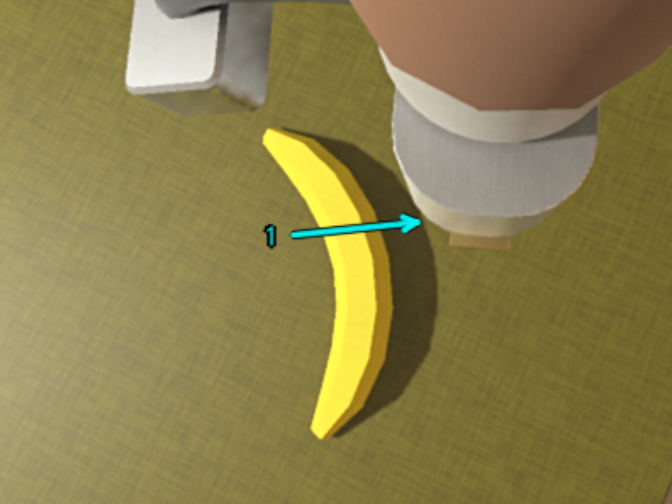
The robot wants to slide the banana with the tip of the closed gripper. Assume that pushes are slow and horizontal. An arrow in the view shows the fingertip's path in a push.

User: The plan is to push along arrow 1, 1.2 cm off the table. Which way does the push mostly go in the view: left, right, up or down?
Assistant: right

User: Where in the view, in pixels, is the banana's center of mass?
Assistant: (344, 267)

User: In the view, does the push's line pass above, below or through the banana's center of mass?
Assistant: Above it

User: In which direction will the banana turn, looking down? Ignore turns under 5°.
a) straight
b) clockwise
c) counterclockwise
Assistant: b
